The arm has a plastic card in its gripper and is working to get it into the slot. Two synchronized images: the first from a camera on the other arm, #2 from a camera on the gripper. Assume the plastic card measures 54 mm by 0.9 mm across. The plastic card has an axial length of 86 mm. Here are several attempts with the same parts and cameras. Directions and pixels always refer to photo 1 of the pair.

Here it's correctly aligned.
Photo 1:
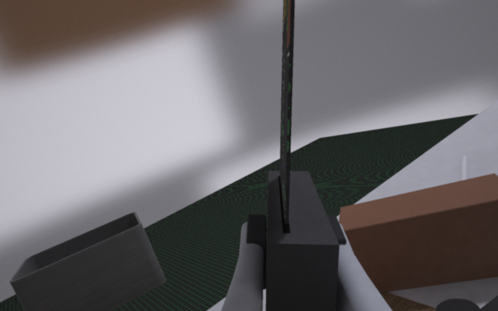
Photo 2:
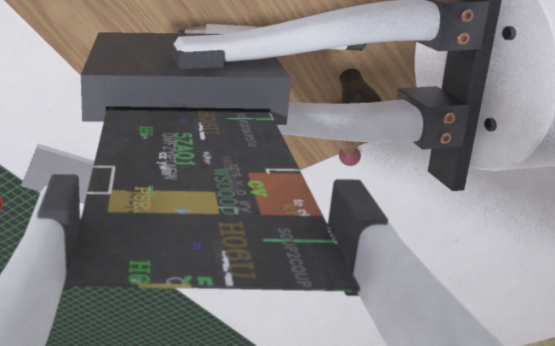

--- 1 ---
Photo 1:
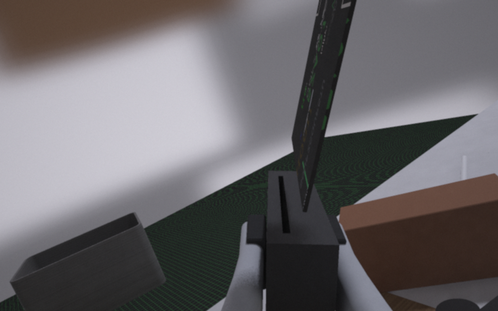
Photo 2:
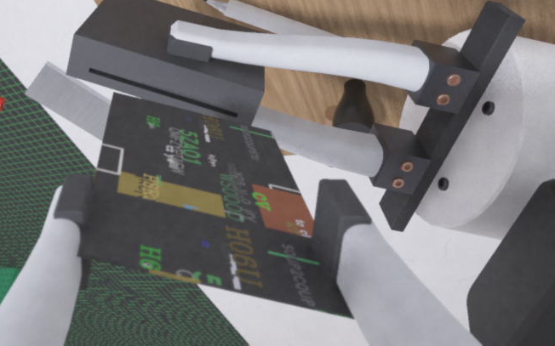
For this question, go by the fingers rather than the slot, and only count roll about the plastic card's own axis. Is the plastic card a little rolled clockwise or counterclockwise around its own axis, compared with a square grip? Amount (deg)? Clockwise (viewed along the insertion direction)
Clockwise, 14°

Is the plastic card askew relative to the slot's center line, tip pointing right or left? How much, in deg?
Left, 9°

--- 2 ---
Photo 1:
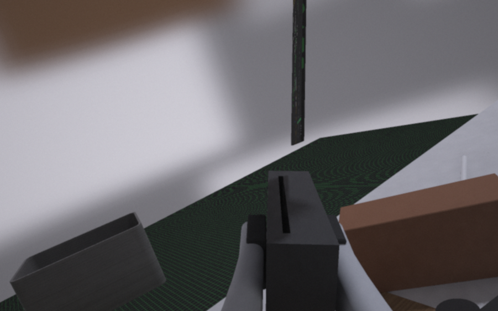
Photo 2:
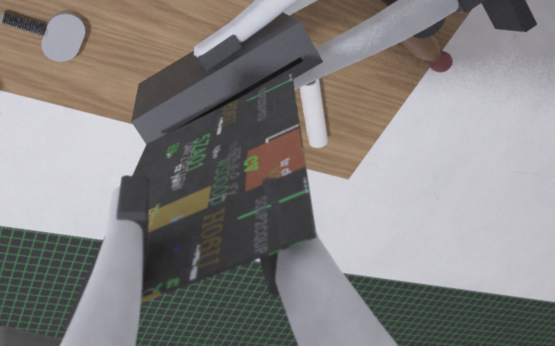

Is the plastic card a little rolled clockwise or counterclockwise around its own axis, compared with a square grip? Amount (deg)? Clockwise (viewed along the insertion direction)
Counterclockwise, 32°

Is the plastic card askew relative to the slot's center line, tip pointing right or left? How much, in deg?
Right, 1°
